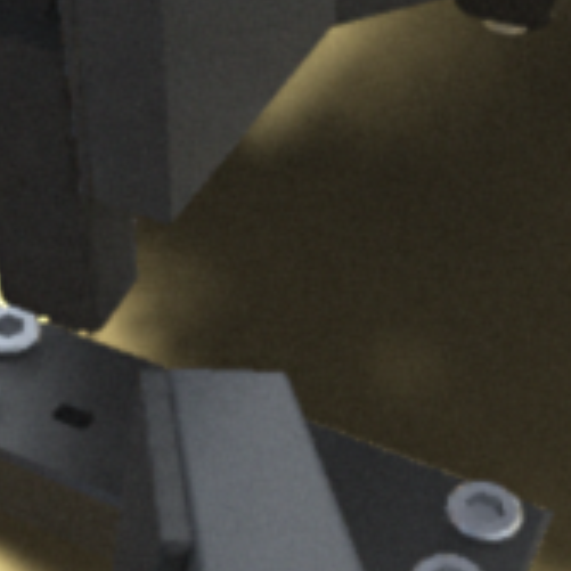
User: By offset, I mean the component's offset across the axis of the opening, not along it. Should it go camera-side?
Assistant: Yes.
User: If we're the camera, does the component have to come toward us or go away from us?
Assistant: toward us
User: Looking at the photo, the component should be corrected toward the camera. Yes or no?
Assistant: Yes
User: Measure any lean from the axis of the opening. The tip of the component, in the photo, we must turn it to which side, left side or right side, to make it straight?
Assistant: left
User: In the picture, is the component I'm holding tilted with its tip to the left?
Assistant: No
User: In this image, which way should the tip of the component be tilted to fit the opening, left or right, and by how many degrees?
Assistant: Left, 3.9 degrees
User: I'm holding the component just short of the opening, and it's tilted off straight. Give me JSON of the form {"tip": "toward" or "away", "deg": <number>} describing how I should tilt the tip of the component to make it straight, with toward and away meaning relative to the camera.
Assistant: {"tip": "toward", "deg": 2.2}
